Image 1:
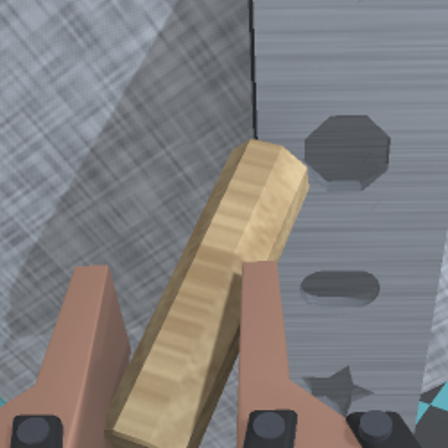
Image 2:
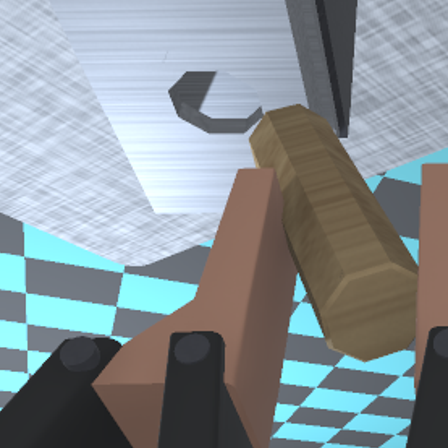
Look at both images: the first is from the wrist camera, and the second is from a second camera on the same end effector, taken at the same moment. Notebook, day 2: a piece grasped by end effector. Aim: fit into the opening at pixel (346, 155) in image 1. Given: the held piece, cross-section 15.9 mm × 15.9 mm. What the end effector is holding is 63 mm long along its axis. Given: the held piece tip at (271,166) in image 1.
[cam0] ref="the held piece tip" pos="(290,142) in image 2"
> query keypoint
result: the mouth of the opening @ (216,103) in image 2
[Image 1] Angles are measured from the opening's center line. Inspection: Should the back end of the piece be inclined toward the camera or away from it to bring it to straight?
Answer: The back end should be inclined 21.8° toward the camera.
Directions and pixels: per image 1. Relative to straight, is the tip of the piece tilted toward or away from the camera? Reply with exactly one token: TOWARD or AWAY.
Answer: TOWARD
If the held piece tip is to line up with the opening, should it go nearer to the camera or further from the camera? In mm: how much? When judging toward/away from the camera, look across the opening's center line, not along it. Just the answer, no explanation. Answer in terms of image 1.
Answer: further, 3.6 mm
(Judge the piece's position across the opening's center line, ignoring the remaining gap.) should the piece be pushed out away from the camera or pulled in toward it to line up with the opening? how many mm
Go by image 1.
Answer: pushed out away from the camera, 3.6 mm
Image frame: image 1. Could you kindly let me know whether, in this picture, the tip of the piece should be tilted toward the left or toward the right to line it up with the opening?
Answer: The tip should be tilted toward the left.
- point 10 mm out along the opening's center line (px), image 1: (349,180)
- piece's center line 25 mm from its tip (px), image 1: (225,269)
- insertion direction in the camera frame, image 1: [0.00, -0.69, 0.72]
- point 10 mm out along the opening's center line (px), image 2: (208,140)
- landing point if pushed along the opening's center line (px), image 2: (295,111)
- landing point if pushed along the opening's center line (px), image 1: (272,145)
